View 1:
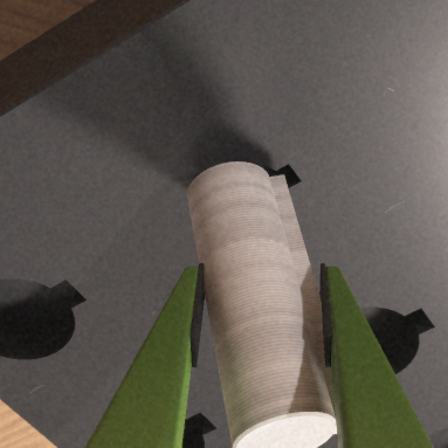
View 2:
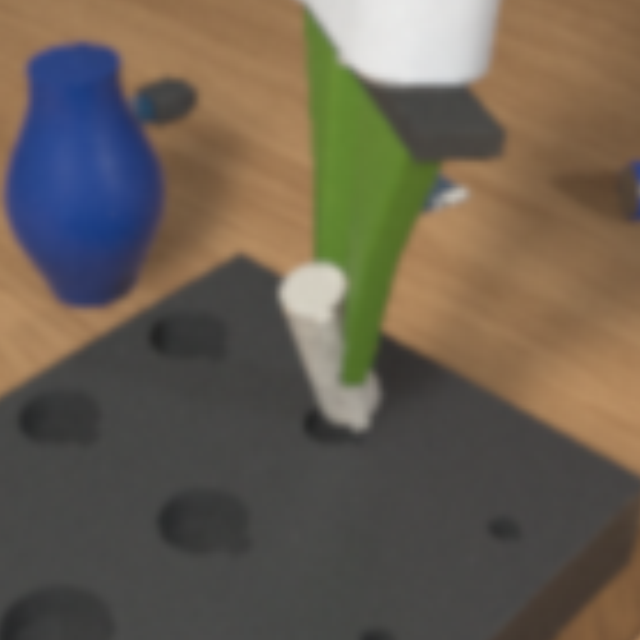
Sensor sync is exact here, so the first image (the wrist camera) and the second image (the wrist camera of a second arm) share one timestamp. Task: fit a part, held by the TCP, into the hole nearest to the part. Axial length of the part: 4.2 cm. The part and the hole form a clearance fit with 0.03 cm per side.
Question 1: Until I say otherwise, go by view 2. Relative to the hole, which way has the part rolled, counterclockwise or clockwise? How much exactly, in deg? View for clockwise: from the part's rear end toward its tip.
32° clockwise

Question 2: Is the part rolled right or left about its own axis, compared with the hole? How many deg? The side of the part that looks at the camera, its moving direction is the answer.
32° left

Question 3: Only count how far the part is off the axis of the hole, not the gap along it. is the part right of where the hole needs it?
yes

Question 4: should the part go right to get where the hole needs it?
no

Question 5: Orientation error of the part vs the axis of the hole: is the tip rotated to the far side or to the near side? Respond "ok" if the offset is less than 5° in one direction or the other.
far side

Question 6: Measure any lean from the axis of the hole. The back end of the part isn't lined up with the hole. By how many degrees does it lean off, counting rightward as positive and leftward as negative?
-12°

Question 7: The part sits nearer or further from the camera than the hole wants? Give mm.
Further, 4.5 mm.
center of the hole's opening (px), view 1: [247, 198]
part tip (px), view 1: [228, 188]
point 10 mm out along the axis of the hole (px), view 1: [249, 234]
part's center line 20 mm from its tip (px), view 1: [252, 291]
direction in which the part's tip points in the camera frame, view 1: [-0.21, -0.70, 0.68]
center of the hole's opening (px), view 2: [333, 424]
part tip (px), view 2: [350, 399]
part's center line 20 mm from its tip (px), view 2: [333, 349]
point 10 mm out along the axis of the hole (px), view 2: [334, 392]
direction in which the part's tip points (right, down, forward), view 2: [0.10, 0.54, 0.84]
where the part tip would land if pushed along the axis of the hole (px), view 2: [350, 411]
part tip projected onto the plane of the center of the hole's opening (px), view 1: [228, 174]
